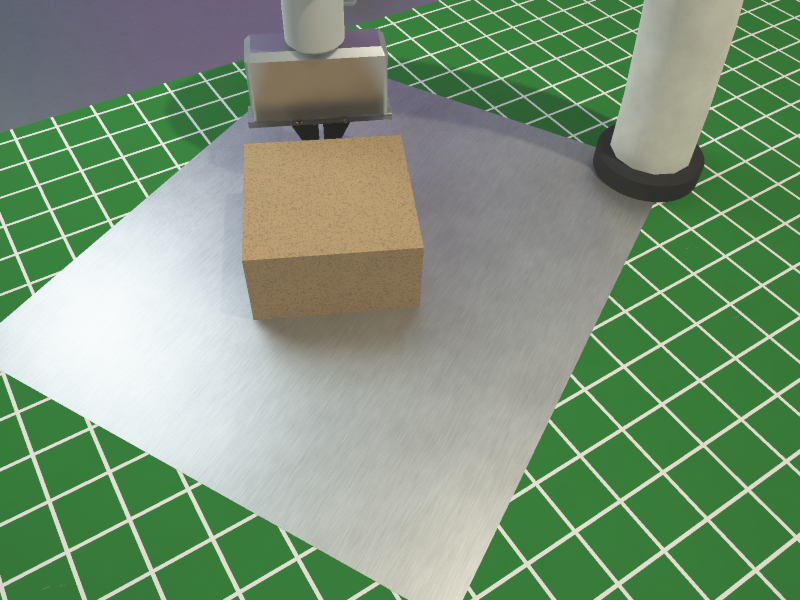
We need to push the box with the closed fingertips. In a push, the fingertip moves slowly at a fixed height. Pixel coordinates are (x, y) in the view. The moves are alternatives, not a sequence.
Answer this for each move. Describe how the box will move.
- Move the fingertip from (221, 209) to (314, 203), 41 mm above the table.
It slides, and turns clockwise by about 5° (seen from above).
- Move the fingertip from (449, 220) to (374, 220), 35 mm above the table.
It slides along with almost no turn.
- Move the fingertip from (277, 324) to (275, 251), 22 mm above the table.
It slides, and turns clockwise by about 15° (seen from above).
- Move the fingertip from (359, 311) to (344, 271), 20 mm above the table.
It slides along with almost no turn.
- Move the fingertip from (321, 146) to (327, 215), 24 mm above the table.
It slides along with almost no turn.
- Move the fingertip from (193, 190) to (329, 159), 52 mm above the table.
It slides, and turns clockwise by about 40° (seen from above).
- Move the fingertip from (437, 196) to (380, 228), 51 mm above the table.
It slides, and turns clockwise by about 20° (seen from above).
